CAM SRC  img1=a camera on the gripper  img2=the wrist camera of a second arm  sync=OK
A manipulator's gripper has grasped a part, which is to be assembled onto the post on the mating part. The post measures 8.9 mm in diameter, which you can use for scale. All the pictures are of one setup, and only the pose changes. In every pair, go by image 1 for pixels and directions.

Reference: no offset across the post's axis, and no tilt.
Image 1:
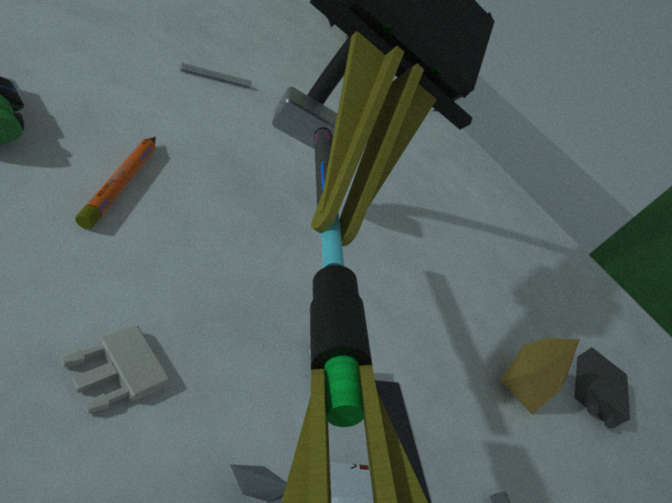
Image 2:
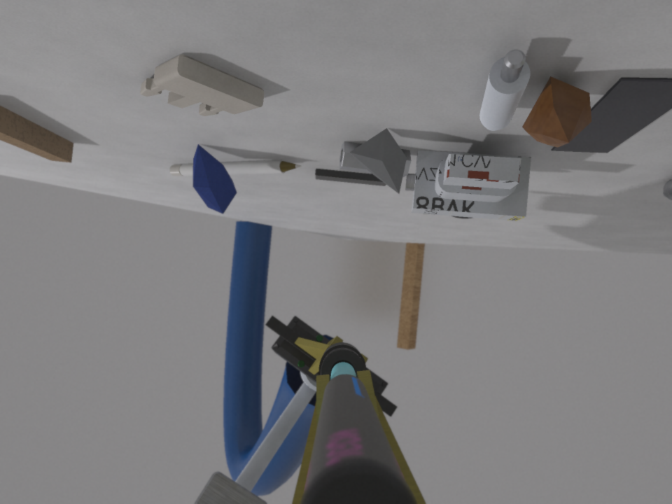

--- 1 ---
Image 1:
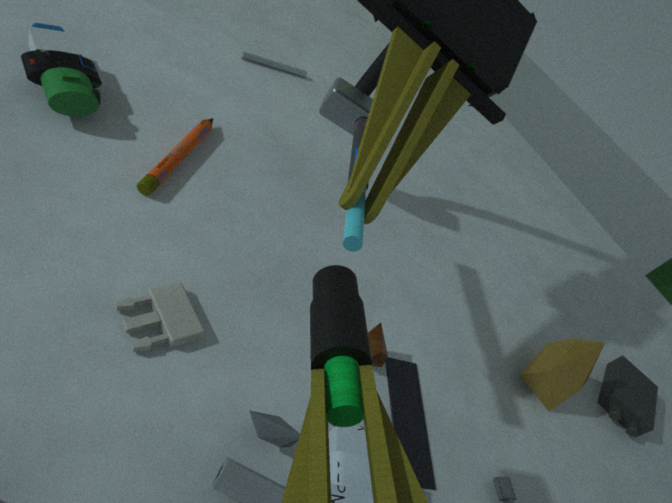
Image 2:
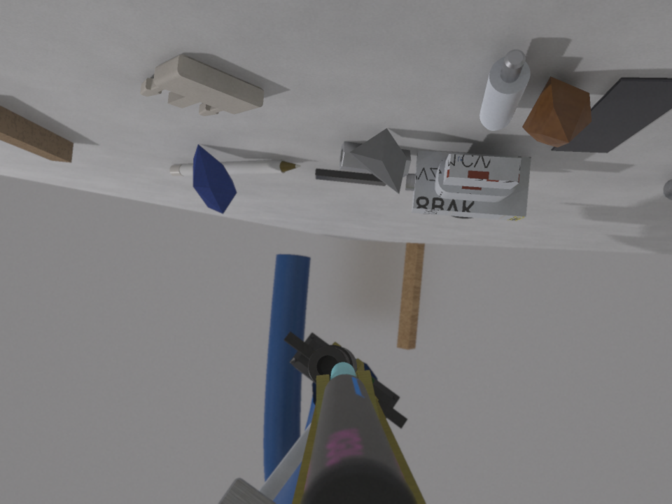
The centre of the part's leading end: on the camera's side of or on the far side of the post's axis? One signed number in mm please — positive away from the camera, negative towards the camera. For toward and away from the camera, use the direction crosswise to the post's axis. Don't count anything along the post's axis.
-2.9
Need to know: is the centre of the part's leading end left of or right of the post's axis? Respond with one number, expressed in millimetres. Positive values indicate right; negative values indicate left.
-5.8
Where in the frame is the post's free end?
(352, 243)

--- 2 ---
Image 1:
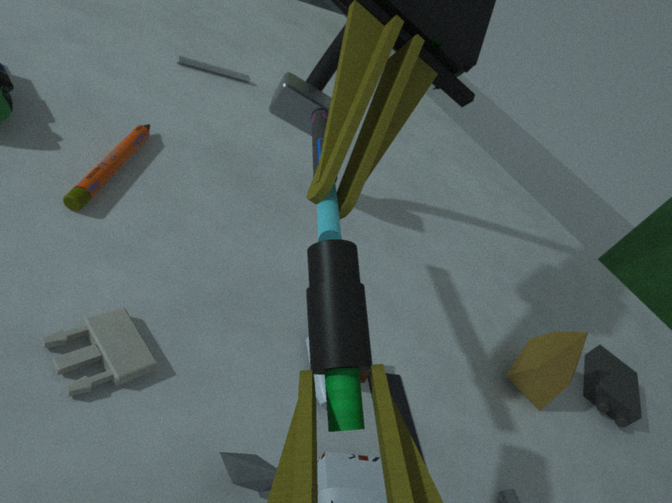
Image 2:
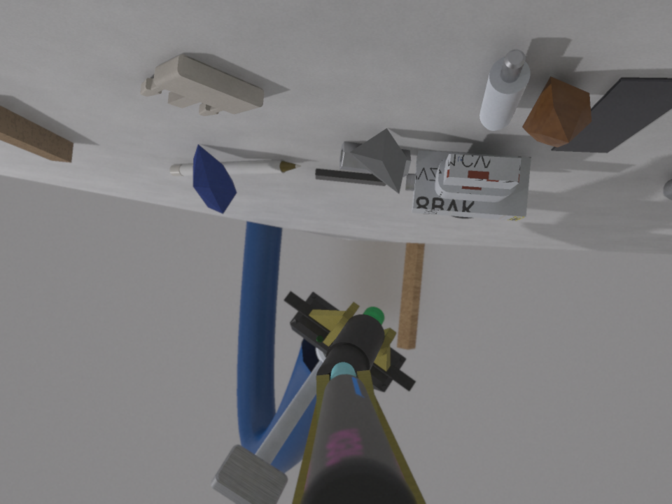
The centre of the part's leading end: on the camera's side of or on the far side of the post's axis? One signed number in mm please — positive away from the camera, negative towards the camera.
-5.2
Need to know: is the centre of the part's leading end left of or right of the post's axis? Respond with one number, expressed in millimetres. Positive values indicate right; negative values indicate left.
0.5
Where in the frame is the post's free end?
(330, 240)

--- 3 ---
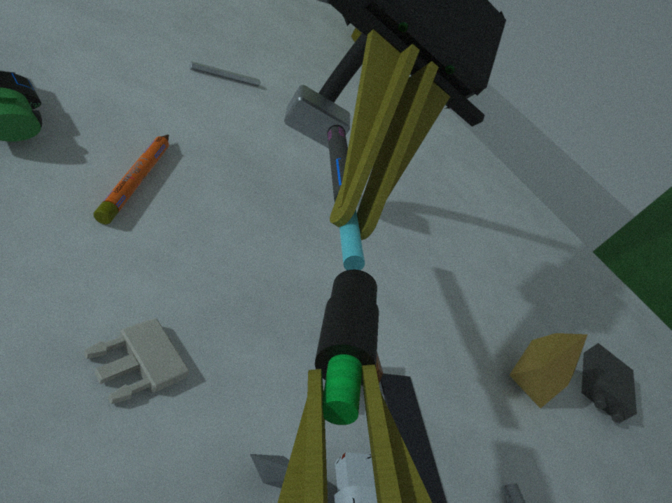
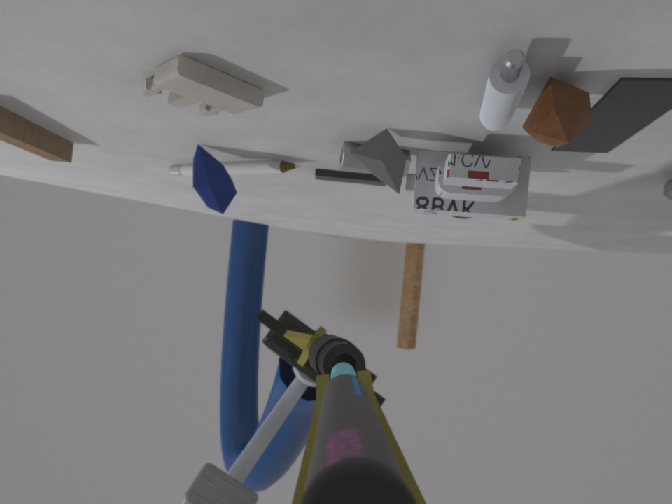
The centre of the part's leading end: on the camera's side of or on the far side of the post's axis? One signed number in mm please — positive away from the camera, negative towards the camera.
2.0
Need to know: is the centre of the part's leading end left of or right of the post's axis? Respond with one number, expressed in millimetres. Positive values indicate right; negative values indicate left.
-0.8
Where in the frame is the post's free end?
(354, 264)
